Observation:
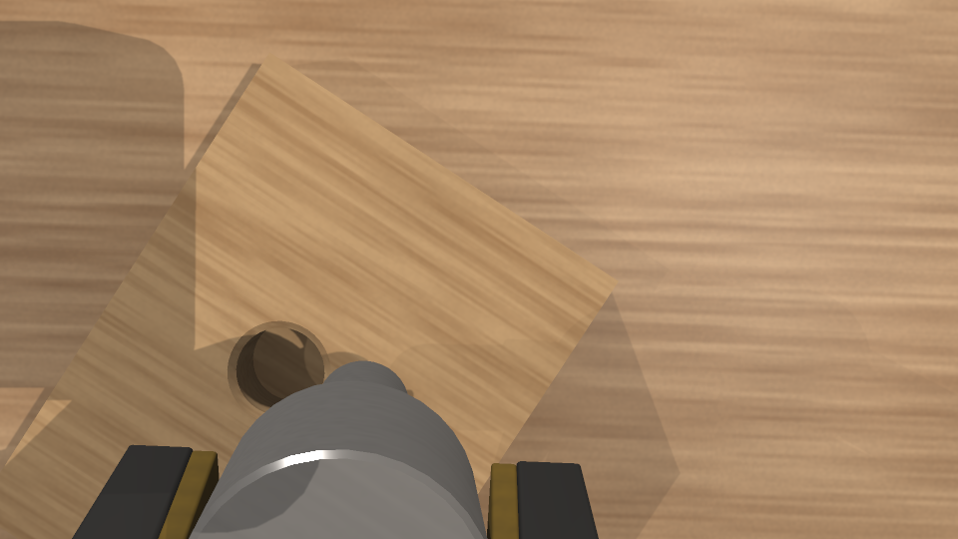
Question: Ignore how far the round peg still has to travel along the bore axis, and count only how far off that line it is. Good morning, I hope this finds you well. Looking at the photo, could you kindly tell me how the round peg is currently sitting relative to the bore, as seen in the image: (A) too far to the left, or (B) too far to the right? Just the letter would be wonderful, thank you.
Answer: B
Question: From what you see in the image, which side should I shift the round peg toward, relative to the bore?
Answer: The left
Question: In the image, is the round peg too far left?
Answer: No
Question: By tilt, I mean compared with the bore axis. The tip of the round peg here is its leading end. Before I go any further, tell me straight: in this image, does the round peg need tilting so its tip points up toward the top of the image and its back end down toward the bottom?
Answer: No
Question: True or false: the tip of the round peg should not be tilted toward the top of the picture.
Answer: True
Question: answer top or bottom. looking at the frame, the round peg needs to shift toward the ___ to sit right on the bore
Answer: top
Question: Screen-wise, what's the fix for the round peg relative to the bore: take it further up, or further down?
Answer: Take it further up on the screen.
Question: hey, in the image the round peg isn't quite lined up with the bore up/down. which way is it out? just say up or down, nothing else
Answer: down
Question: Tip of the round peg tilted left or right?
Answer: Left
